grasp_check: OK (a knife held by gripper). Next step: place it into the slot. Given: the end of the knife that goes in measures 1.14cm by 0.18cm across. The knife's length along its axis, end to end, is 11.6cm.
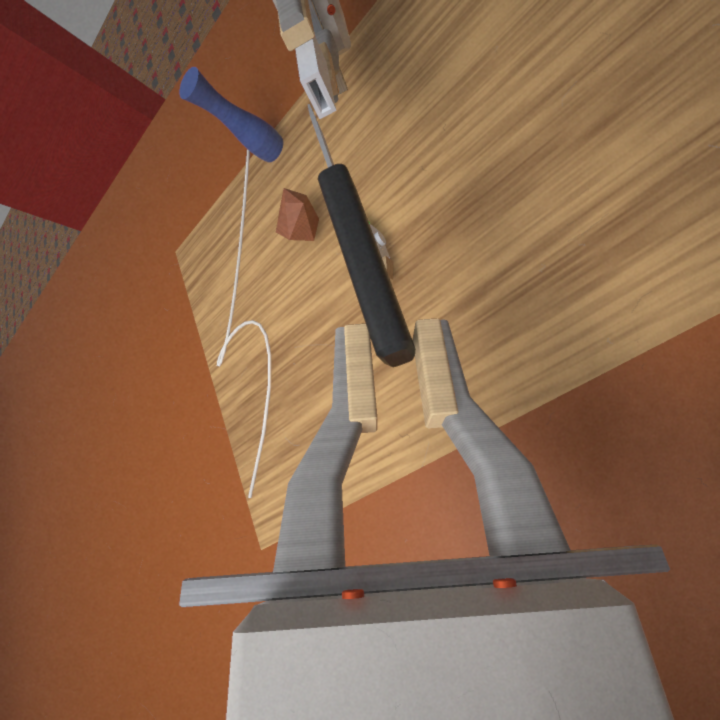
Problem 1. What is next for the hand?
Swing the knife's tail end 7.5 degrees left and 6.3 degrees toward the camera, pivoting on its tip. Turn it 3.5 degrees counterclockwise, as seen from its tail end. Move the knife 4.1 mm right and 3.2 mm away from the camera. Then guide it straight in.
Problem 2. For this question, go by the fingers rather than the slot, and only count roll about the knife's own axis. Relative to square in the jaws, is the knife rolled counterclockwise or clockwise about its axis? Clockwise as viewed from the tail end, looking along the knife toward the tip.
Counterclockwise
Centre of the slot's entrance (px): (319, 96)
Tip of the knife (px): (312, 112)
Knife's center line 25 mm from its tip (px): (327, 156)
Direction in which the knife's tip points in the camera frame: [-0.29, -0.91, 0.30]
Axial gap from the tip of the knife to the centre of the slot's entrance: 15.8 mm
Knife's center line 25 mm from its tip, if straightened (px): (318, 152)
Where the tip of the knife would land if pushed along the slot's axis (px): (308, 90)
